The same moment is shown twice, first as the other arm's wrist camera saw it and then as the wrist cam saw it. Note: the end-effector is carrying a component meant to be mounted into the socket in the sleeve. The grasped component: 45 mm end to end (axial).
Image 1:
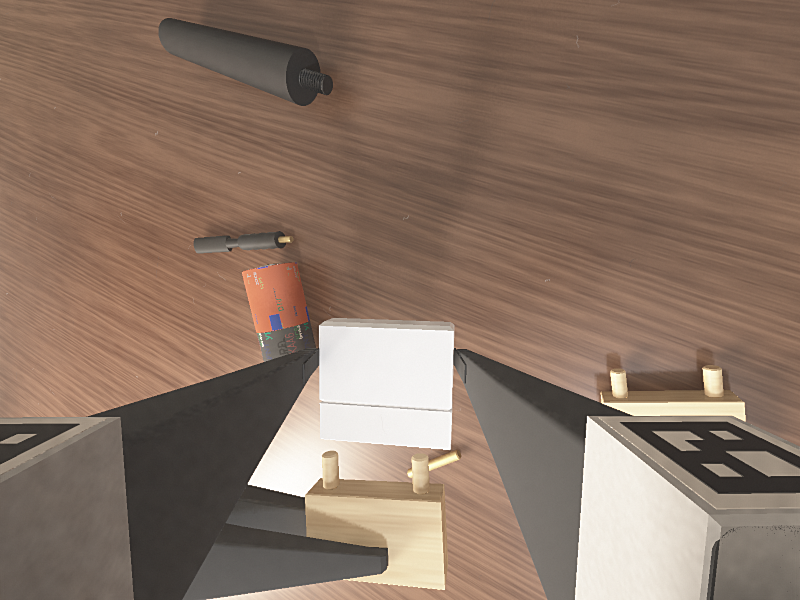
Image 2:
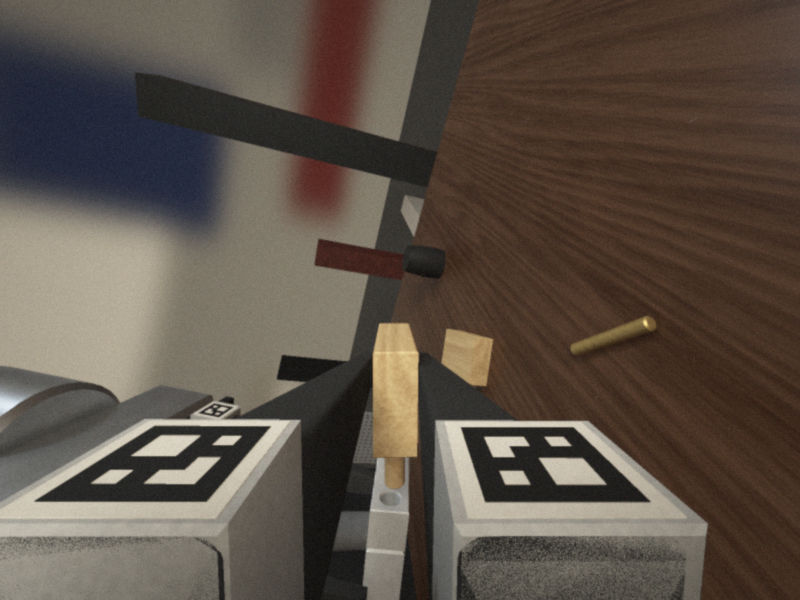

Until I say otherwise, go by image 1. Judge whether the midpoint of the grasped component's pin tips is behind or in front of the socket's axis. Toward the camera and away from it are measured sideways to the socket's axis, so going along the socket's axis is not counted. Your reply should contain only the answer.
behind

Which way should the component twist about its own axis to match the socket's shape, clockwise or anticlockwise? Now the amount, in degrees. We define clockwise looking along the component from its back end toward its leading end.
clockwise, 3°

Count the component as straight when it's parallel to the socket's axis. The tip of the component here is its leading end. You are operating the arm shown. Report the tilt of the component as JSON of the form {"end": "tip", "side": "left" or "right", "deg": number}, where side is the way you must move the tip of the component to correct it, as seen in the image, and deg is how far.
{"end": "tip", "side": "right", "deg": 3}

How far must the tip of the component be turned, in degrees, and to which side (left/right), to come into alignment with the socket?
3 degrees, right

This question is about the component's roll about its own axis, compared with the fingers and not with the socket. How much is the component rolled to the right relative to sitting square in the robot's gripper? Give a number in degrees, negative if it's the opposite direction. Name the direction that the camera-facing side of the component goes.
-3

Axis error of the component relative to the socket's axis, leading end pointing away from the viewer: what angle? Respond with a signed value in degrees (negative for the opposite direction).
6

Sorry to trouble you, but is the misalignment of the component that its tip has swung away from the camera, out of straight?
Yes
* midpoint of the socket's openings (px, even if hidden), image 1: (387, 436)
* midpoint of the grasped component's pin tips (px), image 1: (373, 454)
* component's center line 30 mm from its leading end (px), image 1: (377, 531)
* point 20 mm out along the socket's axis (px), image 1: (386, 485)
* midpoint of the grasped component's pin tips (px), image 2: (394, 454)
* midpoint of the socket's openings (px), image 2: (393, 464)
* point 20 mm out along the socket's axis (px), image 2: (398, 416)
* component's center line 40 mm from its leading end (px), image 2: (394, 348)
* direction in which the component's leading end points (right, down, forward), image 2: [-0.01, 1.00, 0.09]
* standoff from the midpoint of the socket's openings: 7.6 mm
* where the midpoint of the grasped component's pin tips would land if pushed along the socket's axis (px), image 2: (392, 473)
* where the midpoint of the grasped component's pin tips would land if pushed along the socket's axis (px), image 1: (373, 435)

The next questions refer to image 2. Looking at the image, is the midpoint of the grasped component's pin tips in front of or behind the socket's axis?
in front
